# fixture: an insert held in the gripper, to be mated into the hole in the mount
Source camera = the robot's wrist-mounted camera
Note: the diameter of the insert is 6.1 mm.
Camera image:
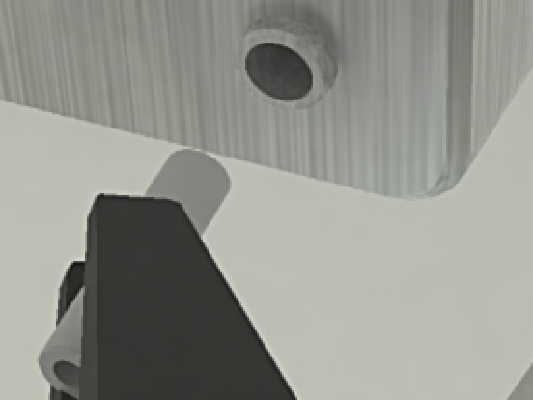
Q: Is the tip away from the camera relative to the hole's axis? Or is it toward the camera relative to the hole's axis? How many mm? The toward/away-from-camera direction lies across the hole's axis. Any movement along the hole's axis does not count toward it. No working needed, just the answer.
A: away, 1 mm

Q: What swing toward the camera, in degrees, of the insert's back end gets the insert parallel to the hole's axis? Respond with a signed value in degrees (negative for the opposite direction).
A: 1

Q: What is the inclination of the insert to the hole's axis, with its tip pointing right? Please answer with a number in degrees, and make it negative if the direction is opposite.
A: -4

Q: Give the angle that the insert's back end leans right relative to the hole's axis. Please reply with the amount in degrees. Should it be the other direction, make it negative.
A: 4

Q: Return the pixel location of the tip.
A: [198, 175]

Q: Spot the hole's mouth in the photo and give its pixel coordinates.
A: [278, 72]

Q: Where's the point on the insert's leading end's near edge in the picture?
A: [212, 157]

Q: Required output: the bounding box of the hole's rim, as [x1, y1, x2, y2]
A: [245, 42, 312, 101]

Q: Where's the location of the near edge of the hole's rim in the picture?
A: [294, 51]

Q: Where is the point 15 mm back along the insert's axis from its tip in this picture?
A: [127, 286]

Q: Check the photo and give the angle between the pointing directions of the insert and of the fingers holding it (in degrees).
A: 34°

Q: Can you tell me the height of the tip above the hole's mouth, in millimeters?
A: 16 mm

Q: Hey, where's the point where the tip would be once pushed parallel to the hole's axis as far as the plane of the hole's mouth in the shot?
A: [275, 74]

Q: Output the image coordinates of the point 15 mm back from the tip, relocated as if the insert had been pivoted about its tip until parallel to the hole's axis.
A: [118, 279]
